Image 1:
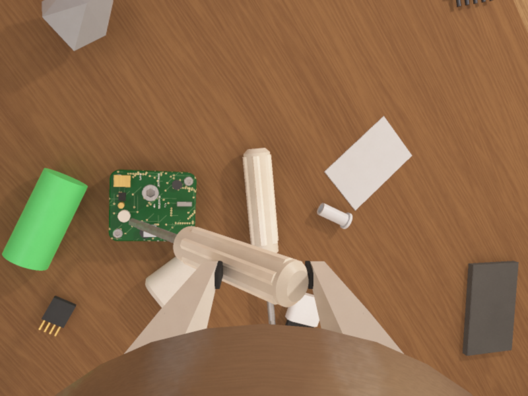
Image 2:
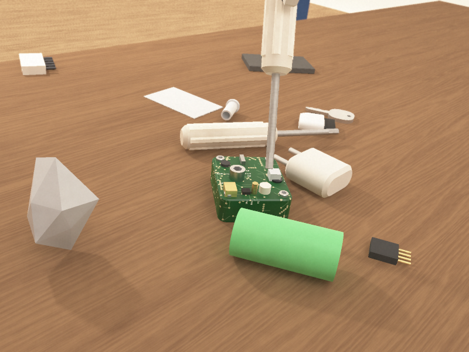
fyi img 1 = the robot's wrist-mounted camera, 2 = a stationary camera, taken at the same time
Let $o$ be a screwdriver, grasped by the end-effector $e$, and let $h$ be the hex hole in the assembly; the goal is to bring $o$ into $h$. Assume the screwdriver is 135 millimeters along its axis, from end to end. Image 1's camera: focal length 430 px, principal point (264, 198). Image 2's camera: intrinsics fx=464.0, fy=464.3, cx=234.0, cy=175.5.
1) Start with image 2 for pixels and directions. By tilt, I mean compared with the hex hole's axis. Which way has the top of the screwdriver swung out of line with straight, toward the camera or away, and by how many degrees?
Away from the camera, 28.2°
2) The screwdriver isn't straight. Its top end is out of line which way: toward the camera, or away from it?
away
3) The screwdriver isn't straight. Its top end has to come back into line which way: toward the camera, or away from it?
toward
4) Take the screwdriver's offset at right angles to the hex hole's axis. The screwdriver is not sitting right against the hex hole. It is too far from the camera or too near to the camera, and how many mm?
Too near to the camera, by 6.1 mm.
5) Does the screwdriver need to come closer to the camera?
No.
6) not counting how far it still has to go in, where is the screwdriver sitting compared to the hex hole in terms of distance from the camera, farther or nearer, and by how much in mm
nearer, 6.1 mm
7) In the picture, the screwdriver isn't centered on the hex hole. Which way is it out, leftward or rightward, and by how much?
Rightward, 19.5 mm
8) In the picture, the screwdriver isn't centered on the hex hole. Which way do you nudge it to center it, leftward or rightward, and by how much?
Leftward, 19.5 mm
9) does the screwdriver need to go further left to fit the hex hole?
yes
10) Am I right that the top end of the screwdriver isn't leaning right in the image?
Yes
